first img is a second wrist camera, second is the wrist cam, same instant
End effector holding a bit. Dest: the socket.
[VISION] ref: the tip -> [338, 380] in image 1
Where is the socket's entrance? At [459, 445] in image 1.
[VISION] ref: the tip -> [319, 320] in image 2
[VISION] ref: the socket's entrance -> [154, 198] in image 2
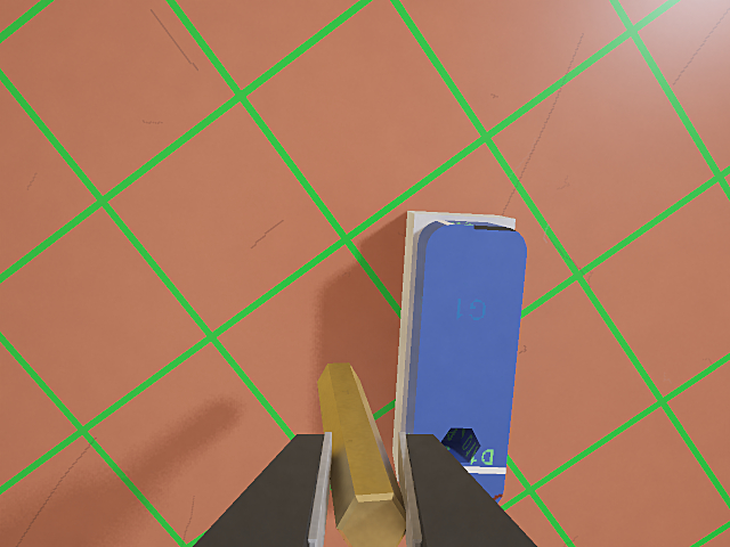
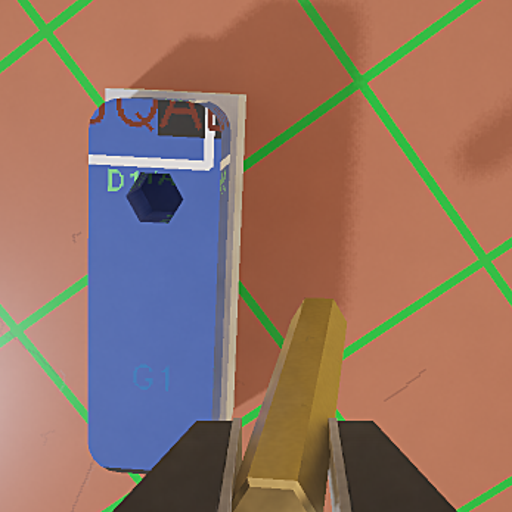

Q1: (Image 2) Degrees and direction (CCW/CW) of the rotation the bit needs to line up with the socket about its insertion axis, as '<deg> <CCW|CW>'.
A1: 3 CW

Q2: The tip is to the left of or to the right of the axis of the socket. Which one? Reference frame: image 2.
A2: Right

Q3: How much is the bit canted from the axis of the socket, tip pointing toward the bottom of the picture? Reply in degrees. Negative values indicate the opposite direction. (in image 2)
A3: -1

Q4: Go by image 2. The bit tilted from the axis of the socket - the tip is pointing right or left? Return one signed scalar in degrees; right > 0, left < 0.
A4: +6

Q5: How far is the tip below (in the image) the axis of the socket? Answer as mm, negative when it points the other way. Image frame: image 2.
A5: +18.8

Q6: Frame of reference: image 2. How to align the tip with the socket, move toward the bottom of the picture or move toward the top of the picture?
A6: Up
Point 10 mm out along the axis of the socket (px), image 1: [469, 467]
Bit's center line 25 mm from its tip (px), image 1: [350, 428]
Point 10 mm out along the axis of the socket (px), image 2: [141, 207]
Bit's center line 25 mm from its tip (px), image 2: [303, 386]
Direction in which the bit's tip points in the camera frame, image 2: [0.13, -0.19, 0.97]
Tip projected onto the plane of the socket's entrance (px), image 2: [318, 306]
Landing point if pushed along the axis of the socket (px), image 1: [338, 368]

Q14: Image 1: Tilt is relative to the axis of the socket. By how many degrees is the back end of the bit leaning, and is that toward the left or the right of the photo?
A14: 6°, toward the right.

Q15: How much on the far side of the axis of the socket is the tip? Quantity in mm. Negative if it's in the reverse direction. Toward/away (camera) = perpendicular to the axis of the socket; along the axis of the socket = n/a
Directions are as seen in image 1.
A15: -24.7
